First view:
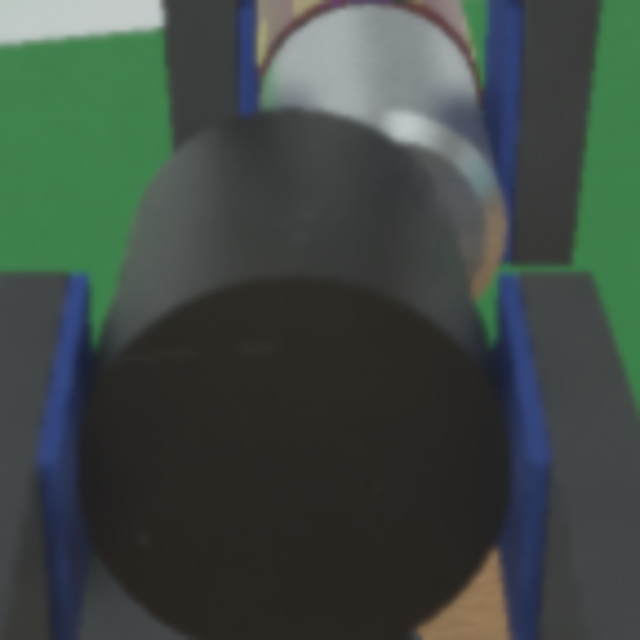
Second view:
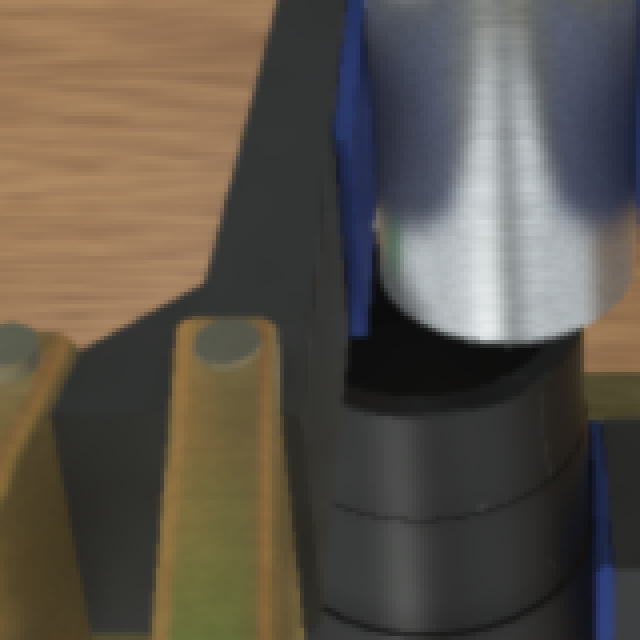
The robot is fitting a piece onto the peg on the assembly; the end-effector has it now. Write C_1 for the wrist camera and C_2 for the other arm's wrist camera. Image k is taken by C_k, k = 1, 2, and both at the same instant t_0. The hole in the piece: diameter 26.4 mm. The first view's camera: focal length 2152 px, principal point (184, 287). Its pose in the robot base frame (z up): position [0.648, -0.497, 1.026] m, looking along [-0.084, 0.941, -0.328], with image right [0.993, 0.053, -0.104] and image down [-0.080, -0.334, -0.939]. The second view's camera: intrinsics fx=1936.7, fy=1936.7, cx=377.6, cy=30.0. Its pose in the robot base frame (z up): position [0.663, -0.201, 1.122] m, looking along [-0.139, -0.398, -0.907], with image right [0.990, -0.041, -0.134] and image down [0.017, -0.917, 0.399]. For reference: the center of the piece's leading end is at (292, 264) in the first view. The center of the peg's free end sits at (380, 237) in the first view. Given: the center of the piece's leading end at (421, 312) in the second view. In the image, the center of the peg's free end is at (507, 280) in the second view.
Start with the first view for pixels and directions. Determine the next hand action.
Move the piece 8.6 mm to the right. Then push it straight on.
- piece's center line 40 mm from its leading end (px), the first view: (293, 464)
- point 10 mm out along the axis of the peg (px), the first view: (384, 278)
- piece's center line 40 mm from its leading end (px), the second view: (436, 615)
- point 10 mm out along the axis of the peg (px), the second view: (509, 364)
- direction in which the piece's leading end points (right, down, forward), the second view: [-0.05, -0.89, -0.46]
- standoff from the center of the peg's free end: 4.3 mm
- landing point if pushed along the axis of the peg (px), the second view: (419, 276)
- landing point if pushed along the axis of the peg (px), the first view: (292, 247)
